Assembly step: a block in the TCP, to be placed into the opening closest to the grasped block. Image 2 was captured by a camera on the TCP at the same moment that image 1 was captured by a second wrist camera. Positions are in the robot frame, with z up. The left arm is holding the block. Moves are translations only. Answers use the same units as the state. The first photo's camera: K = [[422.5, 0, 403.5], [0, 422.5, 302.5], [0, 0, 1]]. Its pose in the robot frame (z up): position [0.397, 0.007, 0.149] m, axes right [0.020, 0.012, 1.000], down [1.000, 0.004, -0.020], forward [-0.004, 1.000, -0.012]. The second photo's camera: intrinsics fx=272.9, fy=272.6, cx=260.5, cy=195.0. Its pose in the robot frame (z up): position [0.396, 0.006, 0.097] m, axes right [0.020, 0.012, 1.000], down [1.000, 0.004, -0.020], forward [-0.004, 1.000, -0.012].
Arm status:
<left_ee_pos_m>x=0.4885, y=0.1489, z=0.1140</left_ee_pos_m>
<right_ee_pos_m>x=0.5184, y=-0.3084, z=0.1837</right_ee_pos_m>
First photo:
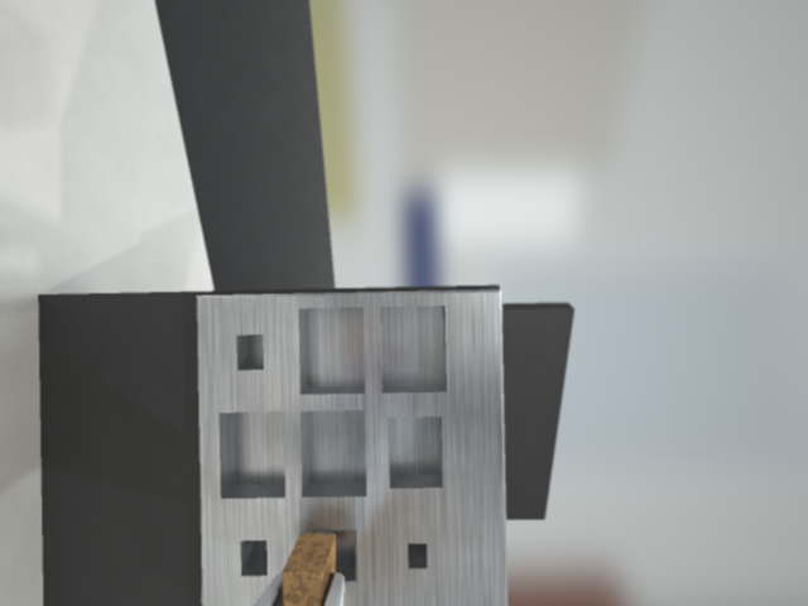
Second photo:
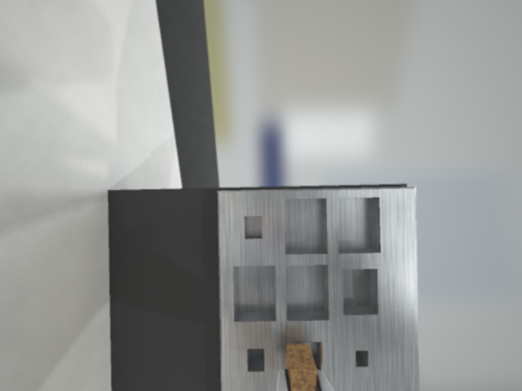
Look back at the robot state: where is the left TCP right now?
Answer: x=0.4885, y=0.1489, z=0.1140
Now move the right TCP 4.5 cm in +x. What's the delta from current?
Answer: x=0.0450, y=0.0000, z=0.0000
